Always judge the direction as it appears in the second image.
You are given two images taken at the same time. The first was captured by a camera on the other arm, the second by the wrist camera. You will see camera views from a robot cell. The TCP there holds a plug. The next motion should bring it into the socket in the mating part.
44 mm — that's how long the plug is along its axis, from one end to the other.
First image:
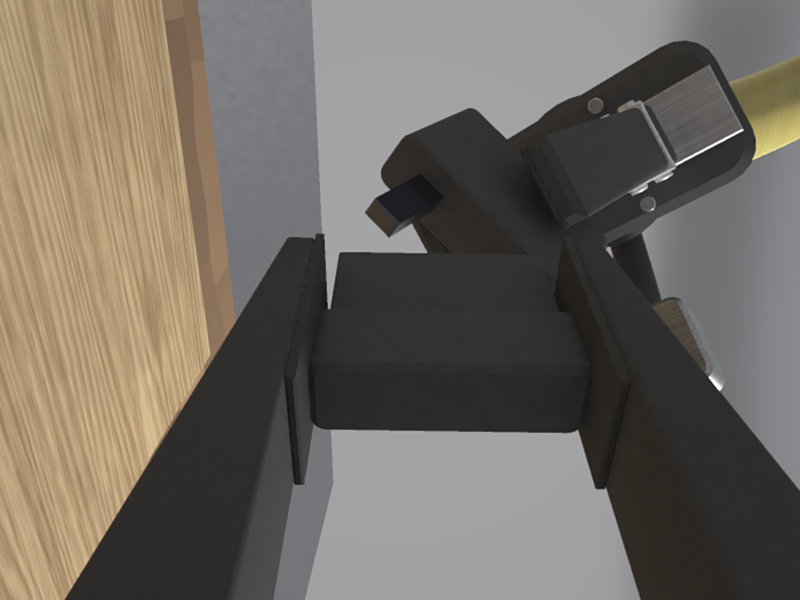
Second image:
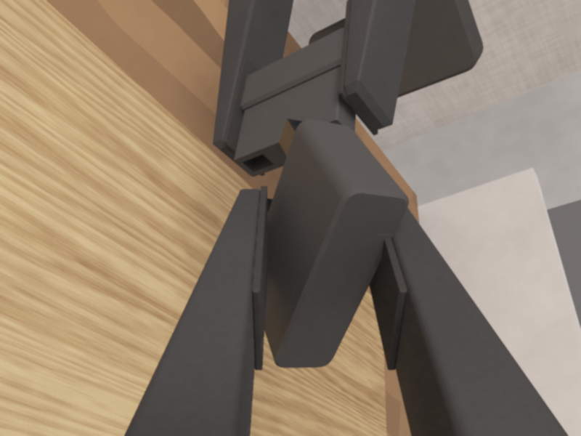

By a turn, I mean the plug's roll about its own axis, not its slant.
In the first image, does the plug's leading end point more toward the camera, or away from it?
Toward

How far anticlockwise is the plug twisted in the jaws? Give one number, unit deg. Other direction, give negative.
-17
